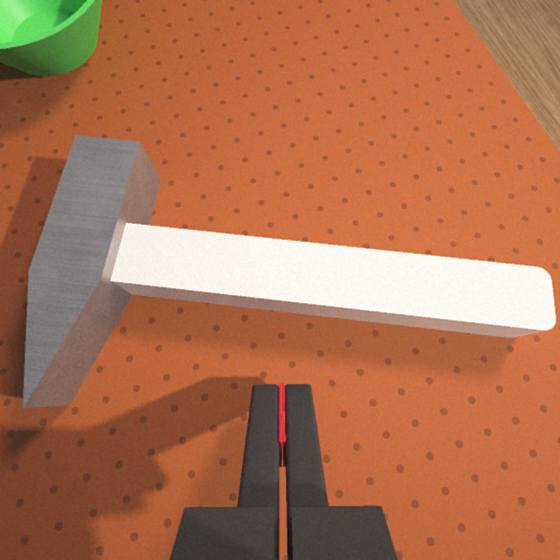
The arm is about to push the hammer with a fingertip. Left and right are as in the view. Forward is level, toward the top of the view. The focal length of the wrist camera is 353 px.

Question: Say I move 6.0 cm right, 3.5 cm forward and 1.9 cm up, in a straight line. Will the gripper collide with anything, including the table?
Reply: No.

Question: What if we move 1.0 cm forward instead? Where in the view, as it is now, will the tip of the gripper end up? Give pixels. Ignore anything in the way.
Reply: (281, 367)

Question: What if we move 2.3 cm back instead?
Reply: (281, 459)

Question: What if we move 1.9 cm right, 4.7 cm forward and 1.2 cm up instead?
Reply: (328, 269)
